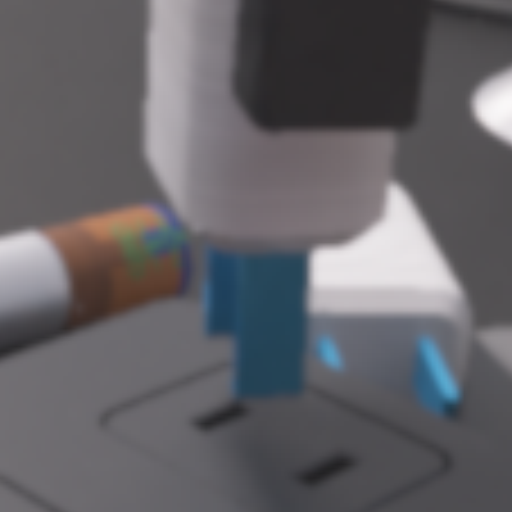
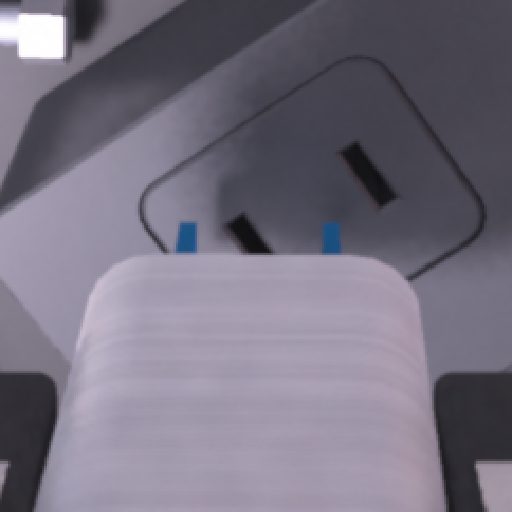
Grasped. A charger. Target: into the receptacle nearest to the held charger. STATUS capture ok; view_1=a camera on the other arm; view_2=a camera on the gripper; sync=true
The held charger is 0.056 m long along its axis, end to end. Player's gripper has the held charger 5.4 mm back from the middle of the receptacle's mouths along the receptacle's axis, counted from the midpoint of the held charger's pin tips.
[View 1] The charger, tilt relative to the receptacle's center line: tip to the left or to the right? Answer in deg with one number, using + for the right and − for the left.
1.7

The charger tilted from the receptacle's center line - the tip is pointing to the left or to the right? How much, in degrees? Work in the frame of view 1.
1.7° right

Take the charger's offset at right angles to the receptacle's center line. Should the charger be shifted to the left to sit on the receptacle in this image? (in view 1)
No

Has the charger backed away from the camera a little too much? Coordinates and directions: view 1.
Yes

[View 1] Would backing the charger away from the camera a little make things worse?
Yes

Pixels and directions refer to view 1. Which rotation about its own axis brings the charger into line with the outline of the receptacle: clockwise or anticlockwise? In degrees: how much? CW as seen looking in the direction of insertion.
34.8° anticlockwise
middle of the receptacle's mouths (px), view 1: (273, 440)
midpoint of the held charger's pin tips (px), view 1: (251, 364)
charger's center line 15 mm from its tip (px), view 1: (260, 214)
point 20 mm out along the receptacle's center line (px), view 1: (293, 241)
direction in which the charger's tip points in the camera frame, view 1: [-0.01, 0.91, 0.42]
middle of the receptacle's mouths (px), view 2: (312, 213)
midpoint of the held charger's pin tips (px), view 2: (259, 252)
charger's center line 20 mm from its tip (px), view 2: (253, 367)
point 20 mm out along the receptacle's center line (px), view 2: (317, 313)
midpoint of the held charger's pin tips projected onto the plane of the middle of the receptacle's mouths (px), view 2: (260, 227)
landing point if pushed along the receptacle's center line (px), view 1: (246, 415)
